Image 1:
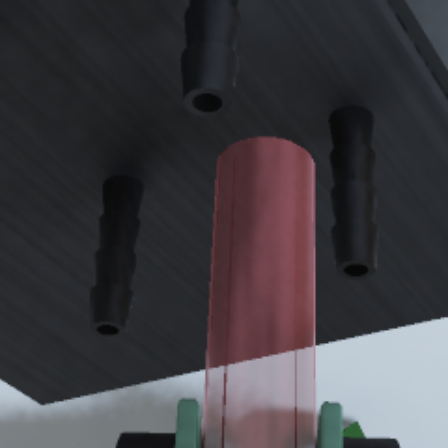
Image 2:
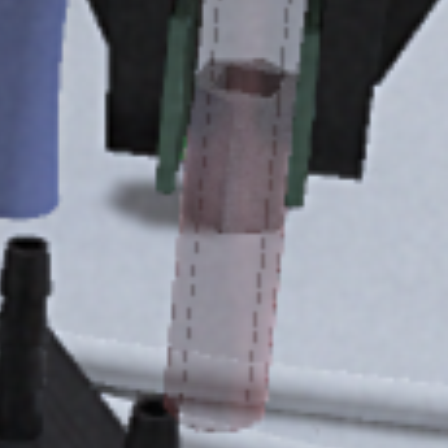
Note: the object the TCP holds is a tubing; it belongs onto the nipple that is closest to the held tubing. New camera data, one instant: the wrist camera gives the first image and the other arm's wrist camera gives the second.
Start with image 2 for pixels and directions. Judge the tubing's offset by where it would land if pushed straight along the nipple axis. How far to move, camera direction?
4.9 mm away from the camera.
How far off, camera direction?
4.9 mm too close to the camera.
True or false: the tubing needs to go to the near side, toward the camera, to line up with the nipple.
False
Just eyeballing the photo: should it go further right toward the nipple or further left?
It should go further left.
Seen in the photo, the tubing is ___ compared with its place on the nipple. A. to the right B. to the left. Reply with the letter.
A
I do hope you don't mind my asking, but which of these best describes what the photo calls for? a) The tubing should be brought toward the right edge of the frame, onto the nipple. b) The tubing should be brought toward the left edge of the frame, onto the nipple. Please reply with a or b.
b
